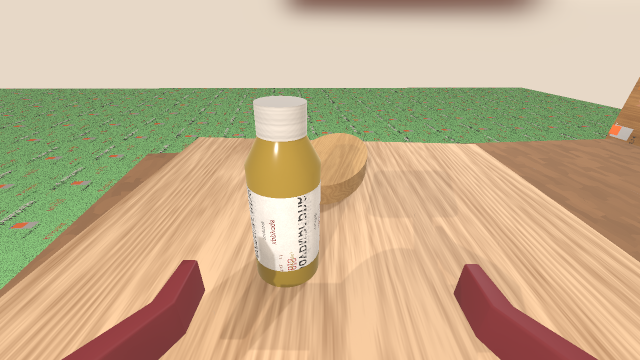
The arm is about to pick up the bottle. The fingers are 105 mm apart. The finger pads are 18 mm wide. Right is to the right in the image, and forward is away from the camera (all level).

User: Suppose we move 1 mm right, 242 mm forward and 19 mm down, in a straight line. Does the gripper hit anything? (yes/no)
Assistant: yes

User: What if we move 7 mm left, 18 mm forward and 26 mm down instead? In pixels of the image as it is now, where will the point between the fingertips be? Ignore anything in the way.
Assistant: (314, 285)

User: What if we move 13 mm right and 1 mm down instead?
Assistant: (361, 280)

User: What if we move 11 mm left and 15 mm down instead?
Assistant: (303, 301)

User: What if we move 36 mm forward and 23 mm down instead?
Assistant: (326, 256)

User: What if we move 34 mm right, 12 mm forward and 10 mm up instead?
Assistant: (409, 241)

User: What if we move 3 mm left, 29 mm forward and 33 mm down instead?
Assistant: (321, 277)

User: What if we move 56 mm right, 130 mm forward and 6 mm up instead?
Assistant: (392, 148)

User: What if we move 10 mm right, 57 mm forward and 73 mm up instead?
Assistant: (354, 71)
